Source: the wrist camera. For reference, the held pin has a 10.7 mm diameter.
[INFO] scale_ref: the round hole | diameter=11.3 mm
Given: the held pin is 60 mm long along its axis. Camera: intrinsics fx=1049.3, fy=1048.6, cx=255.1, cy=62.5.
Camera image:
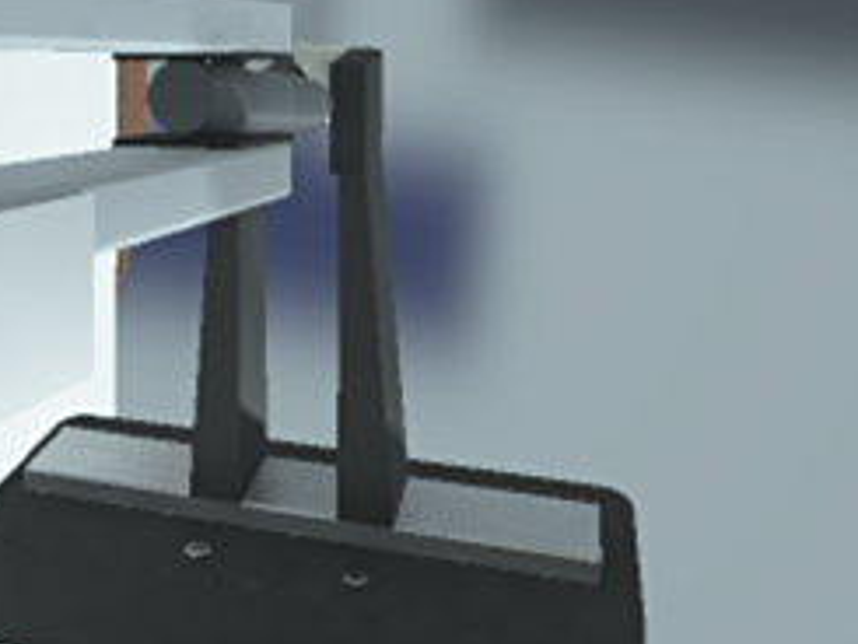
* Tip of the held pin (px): (305, 105)
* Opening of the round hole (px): (282, 87)
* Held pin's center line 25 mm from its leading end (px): (262, 101)
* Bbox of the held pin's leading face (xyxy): [279, 78, 331, 132]
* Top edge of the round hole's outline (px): (282, 59)
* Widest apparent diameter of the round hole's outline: 56 px
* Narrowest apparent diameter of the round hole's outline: 53 px
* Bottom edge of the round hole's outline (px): (282, 115)
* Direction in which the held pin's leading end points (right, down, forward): [0.34, 0.06, 0.94]
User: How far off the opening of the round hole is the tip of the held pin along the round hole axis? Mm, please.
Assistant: Can't tell exactly from this far: probably 0 to 17 mm. A closer look would settle it.
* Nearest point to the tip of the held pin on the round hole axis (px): (277, 88)
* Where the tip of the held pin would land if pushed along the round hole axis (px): (309, 104)
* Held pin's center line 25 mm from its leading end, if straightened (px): (270, 111)
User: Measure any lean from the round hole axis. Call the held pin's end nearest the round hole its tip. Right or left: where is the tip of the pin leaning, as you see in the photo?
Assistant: right
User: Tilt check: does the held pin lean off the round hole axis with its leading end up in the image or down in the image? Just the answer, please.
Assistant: Down
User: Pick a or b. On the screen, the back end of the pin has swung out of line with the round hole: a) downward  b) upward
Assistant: b
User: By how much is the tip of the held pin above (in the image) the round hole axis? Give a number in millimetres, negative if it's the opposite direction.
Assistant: -3.3
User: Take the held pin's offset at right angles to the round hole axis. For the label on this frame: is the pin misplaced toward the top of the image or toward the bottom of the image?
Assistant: Bottom
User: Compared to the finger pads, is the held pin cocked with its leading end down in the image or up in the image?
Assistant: Down
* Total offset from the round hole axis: 6.5 mm
